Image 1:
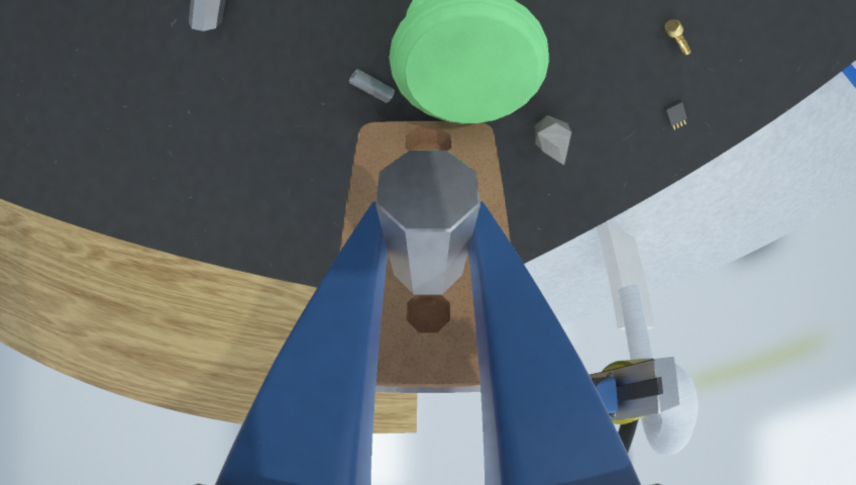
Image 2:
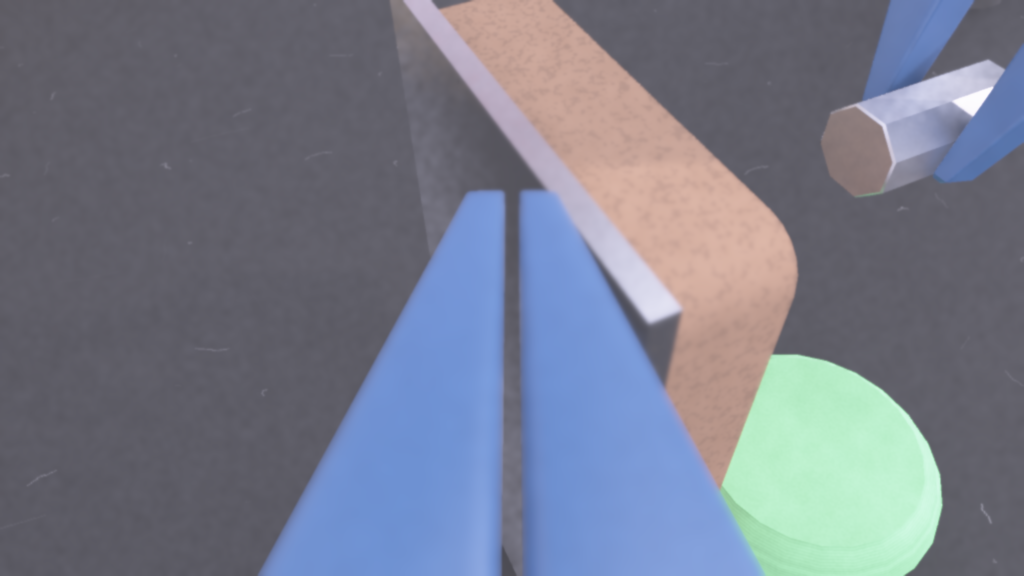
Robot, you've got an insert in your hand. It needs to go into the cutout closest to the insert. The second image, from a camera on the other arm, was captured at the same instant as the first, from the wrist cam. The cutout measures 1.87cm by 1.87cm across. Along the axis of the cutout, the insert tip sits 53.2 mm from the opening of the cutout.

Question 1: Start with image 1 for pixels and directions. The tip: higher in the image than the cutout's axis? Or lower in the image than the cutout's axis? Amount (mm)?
Higher, 0.1 mm
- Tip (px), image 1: (428, 262)
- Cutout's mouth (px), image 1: (428, 311)
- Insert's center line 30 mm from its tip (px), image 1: (428, 202)
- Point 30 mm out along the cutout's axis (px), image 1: (428, 289)
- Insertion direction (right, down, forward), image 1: [0.00, 0.45, 0.89]
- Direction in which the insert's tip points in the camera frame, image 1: [0.00, 0.45, 0.89]
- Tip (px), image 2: (854, 152)
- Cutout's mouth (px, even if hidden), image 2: (626, 234)
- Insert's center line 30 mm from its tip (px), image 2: (966, 112)
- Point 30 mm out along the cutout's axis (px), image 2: (760, 185)
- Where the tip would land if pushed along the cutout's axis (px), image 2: (626, 234)
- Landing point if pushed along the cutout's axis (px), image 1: (428, 311)
